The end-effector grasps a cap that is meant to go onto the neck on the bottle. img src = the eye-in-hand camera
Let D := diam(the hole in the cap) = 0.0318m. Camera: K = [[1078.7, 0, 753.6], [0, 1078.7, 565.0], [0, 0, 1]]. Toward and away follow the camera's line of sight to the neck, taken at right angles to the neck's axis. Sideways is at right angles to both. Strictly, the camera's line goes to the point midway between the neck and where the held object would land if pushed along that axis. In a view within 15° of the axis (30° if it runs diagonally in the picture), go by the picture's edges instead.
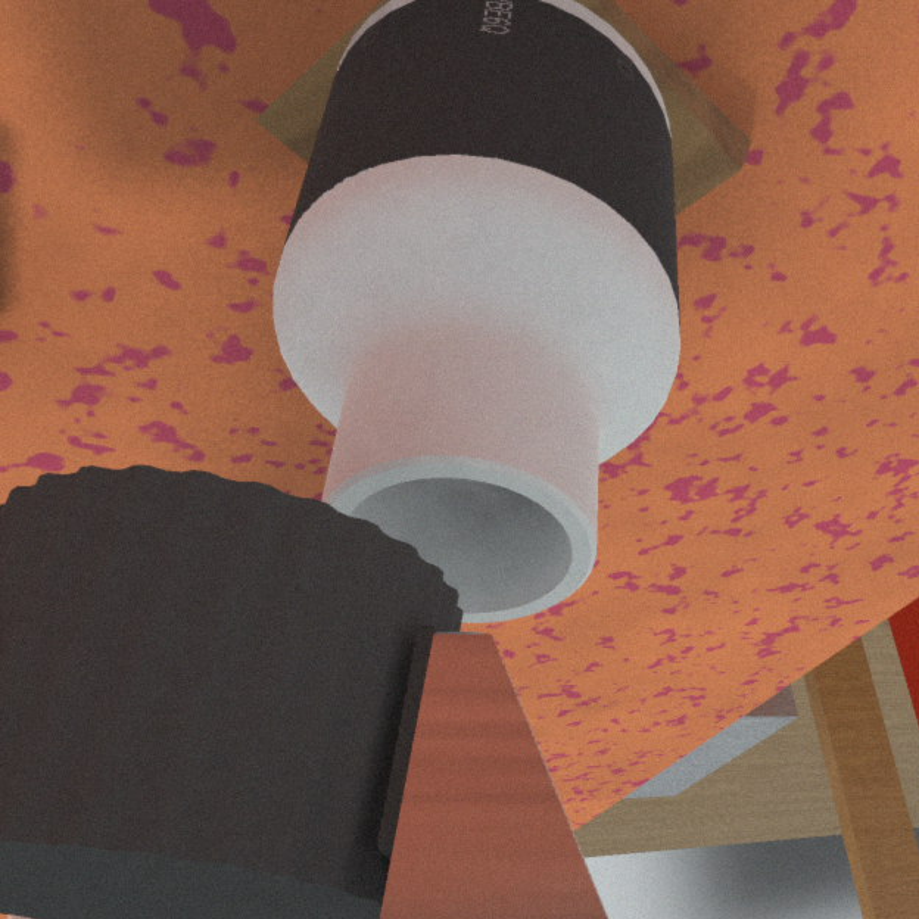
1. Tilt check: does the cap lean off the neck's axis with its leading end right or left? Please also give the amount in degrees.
right, 3 degrees
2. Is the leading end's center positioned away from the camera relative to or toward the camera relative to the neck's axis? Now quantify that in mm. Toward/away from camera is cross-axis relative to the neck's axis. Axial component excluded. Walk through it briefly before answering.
Leading end at x=244, y=583, neck at x=460, y=551
Gap along the axis ≈ 19.0 mm
Pushed straight on, it lands at x=286, y=419
Its miss has a component of 97.8 px toward the camera
Scale that way ≈ 6.19 px/mm
Offset = 97.8 / 6.19 = 15.8 mm
So: toward, 15.8 mm
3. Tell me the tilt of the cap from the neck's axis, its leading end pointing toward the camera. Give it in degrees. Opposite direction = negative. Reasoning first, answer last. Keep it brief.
Leading end at x=244, y=583
20 mm back along its center line: x=175, y=819
If it were straight, that would be at x=186, y=806
The difference has a component of 18.9 px away from the camera
At about 5.49 px/mm, that's 18.9 / 5.49 = 3.4 mm
Its tail end leans asin(3.4 / 20) = 10° that way, so its leading end points toward the camera
So: 10
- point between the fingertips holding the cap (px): x=213, y=658
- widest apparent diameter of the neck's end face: 269 px
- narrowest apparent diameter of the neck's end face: 157 px
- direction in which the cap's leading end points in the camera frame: [0.04, -0.88, 0.47]
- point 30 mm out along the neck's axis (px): x=430, y=803
